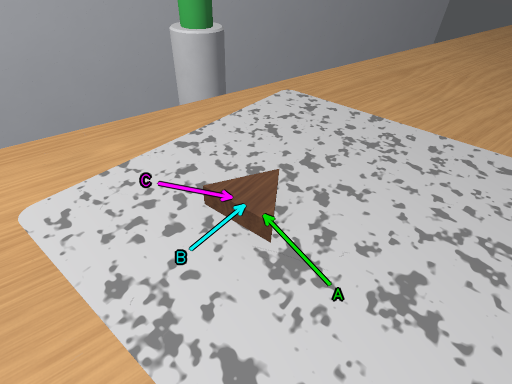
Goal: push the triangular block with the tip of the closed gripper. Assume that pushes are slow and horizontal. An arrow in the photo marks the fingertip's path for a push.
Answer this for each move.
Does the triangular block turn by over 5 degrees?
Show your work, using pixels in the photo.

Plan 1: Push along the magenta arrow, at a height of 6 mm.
Center of mass: (251, 200)
Path: (159, 183) to (230, 197)
The line of the push goes through the center of mass.
The fingertip meets that side 48° from head-on, so it slides along it, and the force ends up right of the center of mass.
That turns it counterclockwise.
Answer: Yes
